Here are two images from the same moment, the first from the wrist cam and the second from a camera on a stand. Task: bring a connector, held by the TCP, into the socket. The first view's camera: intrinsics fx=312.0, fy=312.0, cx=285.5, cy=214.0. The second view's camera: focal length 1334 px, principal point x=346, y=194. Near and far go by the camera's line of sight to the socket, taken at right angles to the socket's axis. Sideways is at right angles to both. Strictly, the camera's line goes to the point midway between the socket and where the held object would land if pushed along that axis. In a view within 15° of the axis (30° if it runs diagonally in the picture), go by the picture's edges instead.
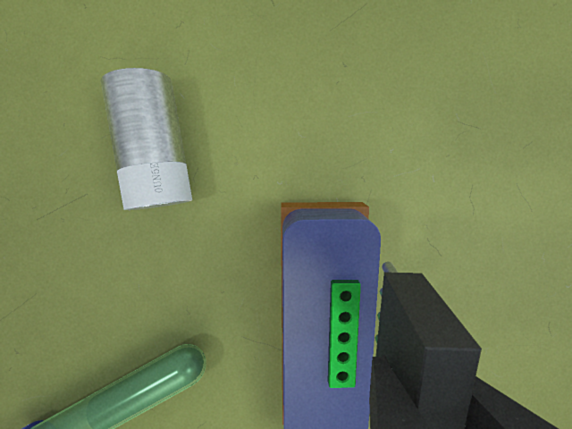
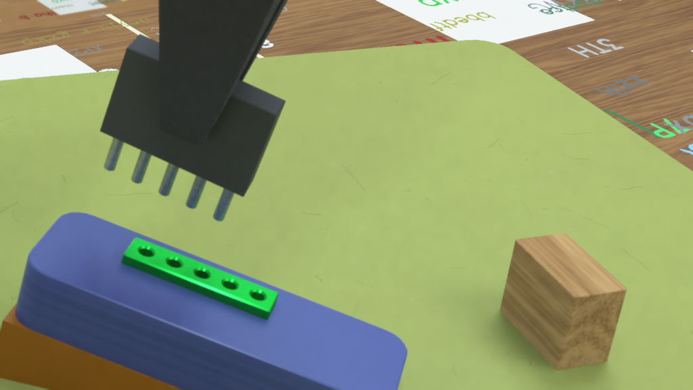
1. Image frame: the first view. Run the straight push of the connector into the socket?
No. Swing the connector's back end 5 deg right and 2 deg towards the camera, pivoting on its leading end. Move the connector 14 mm left and 13 mm away from the camera. Then guide it straight in.
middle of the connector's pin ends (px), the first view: x=382, y=315
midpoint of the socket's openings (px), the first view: x=344, y=338
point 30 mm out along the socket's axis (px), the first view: x=367, y=408
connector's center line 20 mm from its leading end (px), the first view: x=403, y=365
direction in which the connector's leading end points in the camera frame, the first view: [0.05, -0.29, 0.96]
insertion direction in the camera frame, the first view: [-0.02, -0.22, 0.98]
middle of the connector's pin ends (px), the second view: x=163, y=192
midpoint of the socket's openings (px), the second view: x=202, y=273
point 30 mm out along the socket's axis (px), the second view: x=232, y=180
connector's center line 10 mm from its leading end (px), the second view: x=174, y=163
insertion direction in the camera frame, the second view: [-0.31, 0.82, 0.48]
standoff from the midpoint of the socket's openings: 14 mm
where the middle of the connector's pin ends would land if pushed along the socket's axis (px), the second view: x=151, y=235
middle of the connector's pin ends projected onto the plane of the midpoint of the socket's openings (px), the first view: x=369, y=293
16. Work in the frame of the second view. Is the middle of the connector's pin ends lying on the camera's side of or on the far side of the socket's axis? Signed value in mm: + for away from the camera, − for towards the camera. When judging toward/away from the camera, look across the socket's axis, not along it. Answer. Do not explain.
10
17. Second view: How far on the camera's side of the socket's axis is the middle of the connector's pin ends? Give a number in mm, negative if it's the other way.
-10
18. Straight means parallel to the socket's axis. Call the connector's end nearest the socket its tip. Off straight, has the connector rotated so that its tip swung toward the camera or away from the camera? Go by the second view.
Away from the camera
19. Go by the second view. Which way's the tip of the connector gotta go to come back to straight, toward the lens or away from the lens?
Toward
